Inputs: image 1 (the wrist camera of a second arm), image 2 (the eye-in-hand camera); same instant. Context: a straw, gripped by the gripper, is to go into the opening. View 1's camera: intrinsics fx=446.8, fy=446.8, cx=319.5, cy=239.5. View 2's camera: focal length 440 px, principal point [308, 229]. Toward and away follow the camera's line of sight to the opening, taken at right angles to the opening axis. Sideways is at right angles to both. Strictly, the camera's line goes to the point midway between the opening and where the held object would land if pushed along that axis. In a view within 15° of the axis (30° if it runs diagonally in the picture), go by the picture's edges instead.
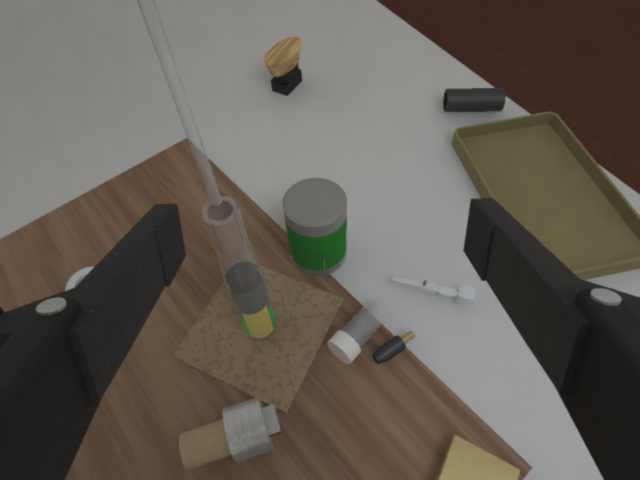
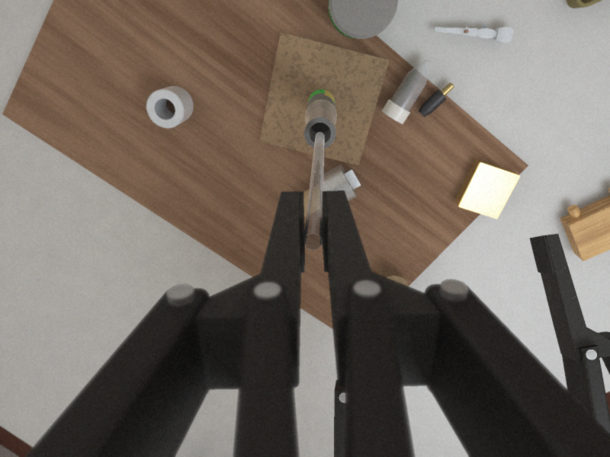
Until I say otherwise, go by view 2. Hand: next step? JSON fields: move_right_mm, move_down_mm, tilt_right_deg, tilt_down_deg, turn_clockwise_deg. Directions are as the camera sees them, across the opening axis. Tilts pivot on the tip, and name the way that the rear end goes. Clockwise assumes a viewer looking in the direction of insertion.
{"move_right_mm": 0.0, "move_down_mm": -0.3, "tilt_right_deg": 0, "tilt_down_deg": 0, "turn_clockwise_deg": 0}
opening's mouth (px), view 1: [220, 210]
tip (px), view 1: [216, 201]
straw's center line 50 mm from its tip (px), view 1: [185, 113]
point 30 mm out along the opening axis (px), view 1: [204, 165]
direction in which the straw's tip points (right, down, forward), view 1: [0.04, 0.59, 0.81]
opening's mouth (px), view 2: [320, 133]
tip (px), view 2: [319, 136]
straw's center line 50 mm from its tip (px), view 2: [318, 158]
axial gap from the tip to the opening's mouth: 0.7 cm
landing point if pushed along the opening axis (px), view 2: [320, 134]
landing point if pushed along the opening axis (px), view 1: [219, 210]
